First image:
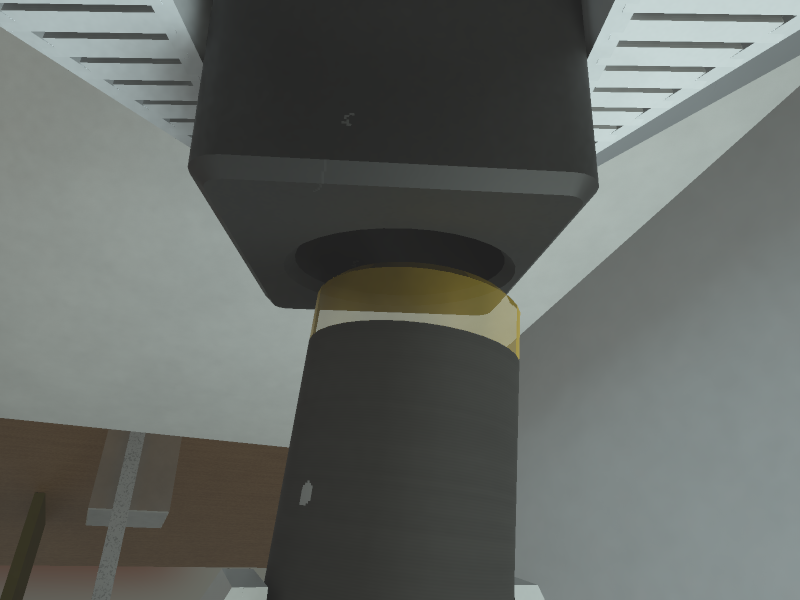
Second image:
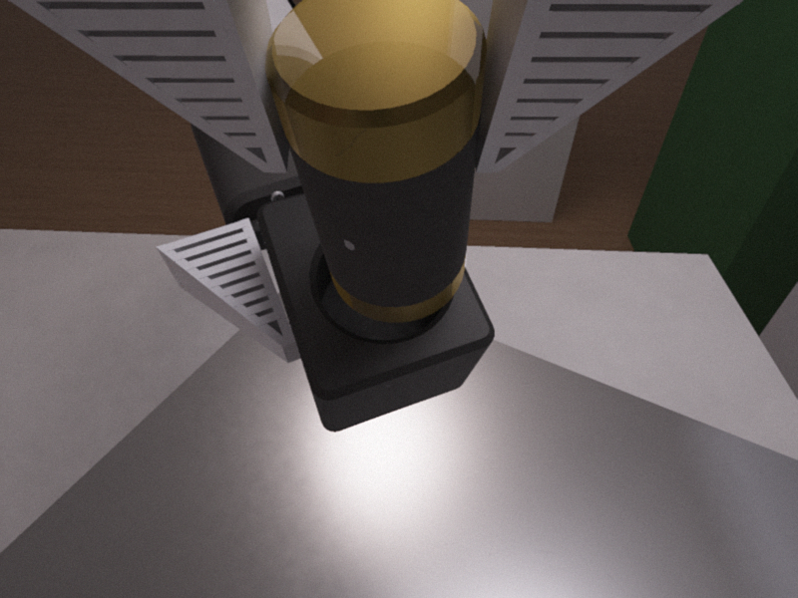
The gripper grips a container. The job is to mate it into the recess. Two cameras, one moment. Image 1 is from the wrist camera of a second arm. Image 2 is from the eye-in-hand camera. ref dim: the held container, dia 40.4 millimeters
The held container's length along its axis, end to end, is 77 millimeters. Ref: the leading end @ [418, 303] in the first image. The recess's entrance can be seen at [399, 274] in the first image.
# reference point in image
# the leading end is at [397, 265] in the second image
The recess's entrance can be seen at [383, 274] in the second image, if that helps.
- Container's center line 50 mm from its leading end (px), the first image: [389, 579]
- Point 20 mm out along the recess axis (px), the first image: [397, 373]
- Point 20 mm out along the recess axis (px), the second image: [386, 242]
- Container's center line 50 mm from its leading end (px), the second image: [385, 148]
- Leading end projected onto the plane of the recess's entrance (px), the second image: [396, 274]
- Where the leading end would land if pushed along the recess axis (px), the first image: [418, 277]
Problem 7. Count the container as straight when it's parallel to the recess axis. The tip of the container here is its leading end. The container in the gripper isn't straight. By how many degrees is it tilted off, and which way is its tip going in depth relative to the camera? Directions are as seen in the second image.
3°, tip toward the camera
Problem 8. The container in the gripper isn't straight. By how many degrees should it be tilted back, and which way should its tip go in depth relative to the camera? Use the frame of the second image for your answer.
3°, tip away from the camera
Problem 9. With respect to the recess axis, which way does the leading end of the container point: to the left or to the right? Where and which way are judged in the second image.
Right
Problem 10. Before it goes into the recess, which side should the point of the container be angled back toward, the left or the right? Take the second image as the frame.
It should be angled back toward the left.
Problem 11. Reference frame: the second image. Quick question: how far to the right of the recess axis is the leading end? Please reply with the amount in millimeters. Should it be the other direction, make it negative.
4.1
